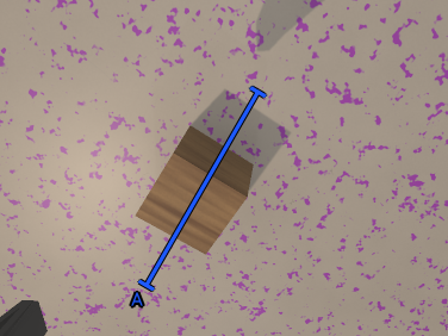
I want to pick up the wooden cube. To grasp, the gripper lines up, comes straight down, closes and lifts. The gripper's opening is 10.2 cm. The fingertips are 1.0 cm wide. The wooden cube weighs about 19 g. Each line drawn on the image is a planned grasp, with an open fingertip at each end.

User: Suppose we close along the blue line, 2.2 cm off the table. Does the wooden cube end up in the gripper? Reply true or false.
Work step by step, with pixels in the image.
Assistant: Open fingertips: (146, 285) and (257, 91)
Way in: clear.
The fingers overlap it by 0.9 cm from their tips.
Width at the pads: 3.1 cm
Once gripped, the pads press on it head-on.
Weight: about 19 g
Center of mass: (197, 188), 0.1 cm horizontally from the middle of where it's gripped
The pads can hold that.
Answer: true
